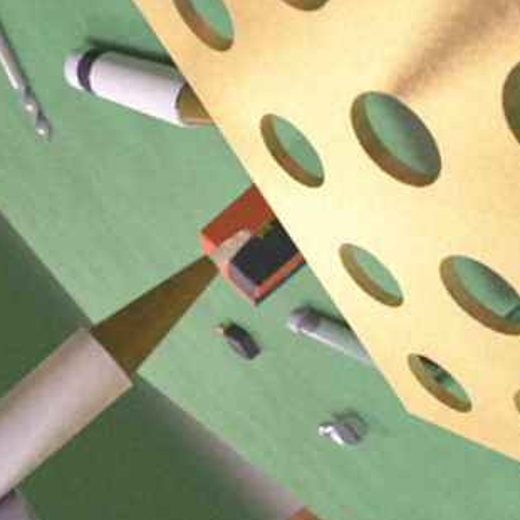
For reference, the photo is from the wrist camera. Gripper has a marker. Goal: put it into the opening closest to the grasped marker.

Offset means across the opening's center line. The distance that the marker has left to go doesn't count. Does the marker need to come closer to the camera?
Yes.

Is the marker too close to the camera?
No.

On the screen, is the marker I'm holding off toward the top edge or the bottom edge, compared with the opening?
bottom

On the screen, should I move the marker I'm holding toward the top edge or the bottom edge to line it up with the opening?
top
